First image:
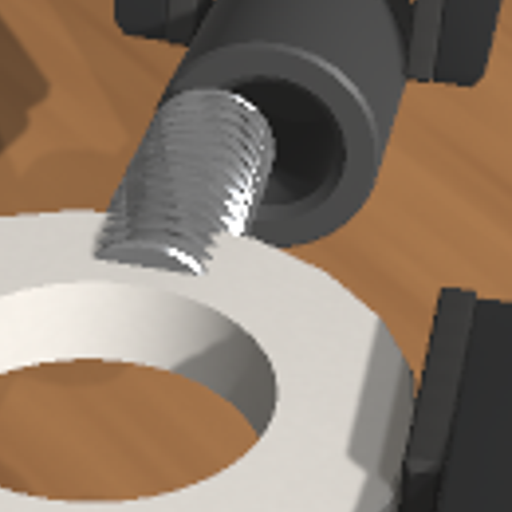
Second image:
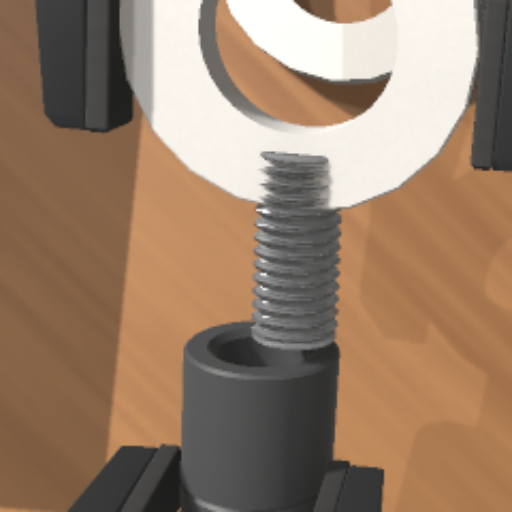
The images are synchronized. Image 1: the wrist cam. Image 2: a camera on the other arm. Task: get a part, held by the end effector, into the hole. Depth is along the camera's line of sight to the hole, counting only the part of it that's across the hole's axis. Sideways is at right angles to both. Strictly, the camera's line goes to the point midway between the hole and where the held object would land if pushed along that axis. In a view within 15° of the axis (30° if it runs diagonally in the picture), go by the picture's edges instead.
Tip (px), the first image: [211, 142]
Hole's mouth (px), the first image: [264, 149]
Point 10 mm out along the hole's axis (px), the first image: [237, 212]
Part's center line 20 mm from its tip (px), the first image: [151, 286]
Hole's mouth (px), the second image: [263, 346]
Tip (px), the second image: [294, 337]
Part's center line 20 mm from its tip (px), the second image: [300, 169]
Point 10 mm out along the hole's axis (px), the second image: [266, 266]
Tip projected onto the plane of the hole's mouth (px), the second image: [293, 352]
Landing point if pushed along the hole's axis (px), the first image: [217, 131]

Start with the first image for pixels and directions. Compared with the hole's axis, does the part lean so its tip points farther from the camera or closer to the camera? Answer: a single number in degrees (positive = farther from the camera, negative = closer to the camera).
-1
